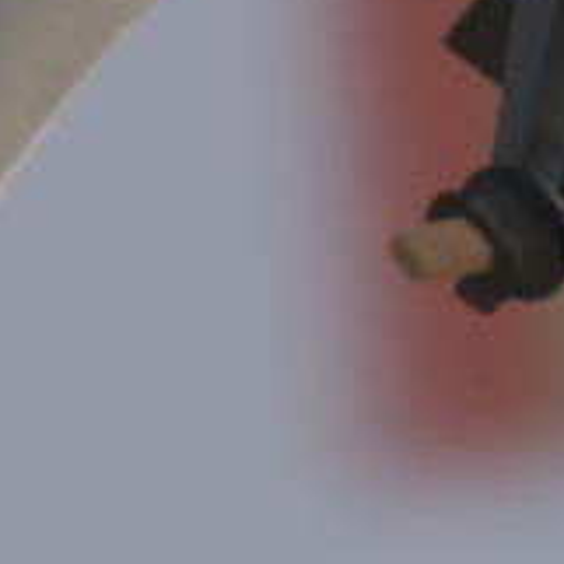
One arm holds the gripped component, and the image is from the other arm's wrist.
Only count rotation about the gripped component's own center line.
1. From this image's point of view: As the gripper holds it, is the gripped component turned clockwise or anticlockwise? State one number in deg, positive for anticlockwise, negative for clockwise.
12

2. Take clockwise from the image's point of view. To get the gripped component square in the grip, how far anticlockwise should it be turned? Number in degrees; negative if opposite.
-12

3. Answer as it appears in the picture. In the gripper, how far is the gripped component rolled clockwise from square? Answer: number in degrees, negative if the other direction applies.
-12

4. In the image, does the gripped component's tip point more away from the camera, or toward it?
Toward

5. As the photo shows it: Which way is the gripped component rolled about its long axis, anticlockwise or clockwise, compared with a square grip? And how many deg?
12° anticlockwise
